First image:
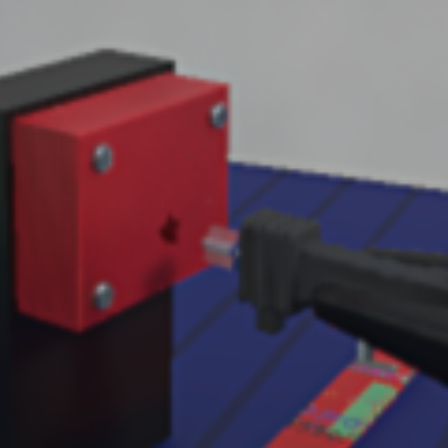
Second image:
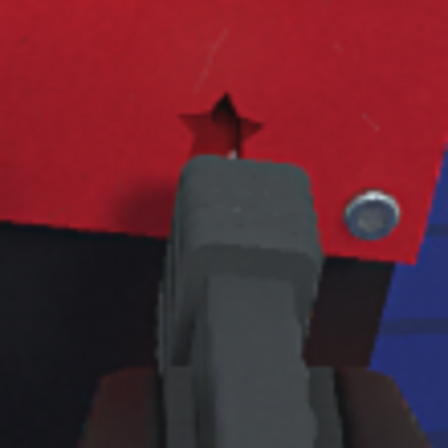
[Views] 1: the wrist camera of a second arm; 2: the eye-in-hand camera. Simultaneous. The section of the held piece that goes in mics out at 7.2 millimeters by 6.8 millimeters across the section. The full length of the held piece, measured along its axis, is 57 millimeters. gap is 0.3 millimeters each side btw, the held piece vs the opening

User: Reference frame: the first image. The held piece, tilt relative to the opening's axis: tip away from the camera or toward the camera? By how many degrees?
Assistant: 0°
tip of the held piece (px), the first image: [210, 243]
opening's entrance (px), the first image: [169, 231]
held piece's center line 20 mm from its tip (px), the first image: [299, 267]
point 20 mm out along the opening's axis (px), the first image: [253, 254]
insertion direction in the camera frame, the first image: [-0.77, -0.17, 0.61]
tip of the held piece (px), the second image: [225, 188]
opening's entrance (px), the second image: [219, 132]
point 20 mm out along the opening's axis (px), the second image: [231, 251]
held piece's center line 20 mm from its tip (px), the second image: [238, 324]
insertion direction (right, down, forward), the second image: [0.00, -0.55, 0.84]
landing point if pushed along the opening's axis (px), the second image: [219, 132]
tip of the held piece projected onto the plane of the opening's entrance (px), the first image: [169, 231]
